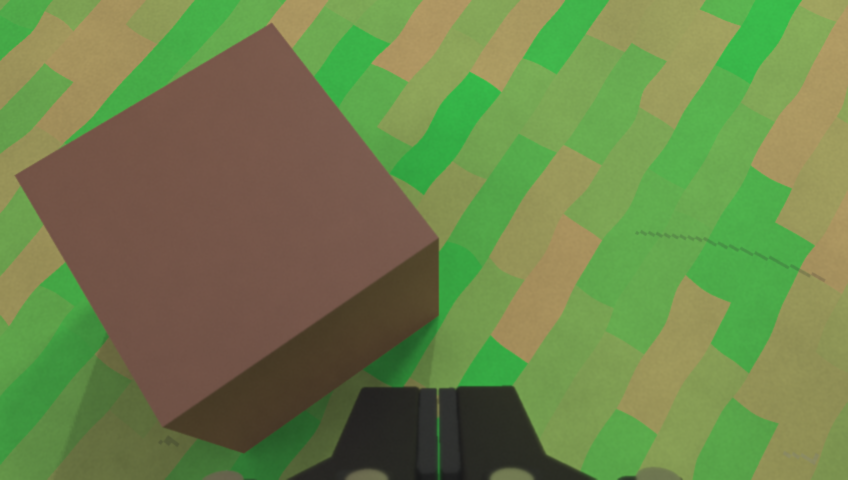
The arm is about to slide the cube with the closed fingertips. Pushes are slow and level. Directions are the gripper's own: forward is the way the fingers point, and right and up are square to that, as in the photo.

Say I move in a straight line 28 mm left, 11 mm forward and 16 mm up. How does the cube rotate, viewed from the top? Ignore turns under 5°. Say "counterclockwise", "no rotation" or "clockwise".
clockwise

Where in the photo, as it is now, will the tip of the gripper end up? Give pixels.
(255, 311)

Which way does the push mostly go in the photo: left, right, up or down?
left

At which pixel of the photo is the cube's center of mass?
(256, 255)

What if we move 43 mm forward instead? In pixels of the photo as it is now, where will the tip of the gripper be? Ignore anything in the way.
(439, 328)

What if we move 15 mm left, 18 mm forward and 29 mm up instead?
(337, 212)

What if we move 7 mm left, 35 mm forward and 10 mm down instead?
(400, 394)

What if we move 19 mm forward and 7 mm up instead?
(437, 344)

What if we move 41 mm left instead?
(151, 444)

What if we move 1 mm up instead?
(438, 433)
